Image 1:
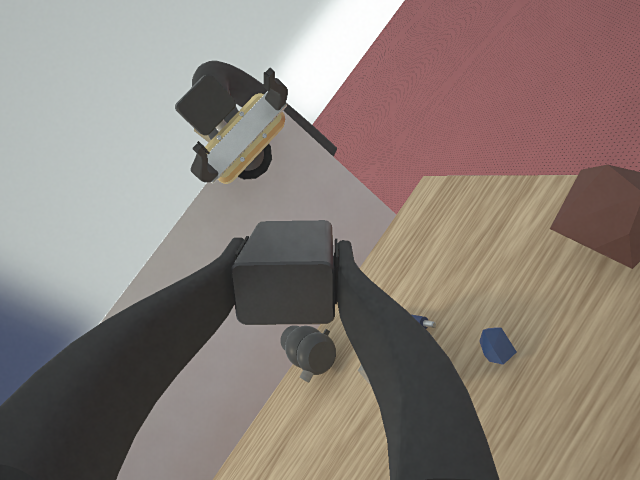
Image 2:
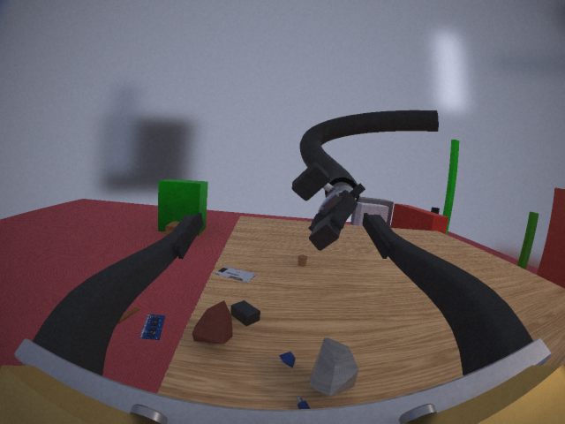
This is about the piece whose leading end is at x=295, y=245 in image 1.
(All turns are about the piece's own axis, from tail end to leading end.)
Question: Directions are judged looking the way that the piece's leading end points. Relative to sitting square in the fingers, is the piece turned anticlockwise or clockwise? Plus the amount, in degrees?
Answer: 3° anticlockwise

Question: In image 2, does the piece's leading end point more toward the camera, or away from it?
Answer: toward
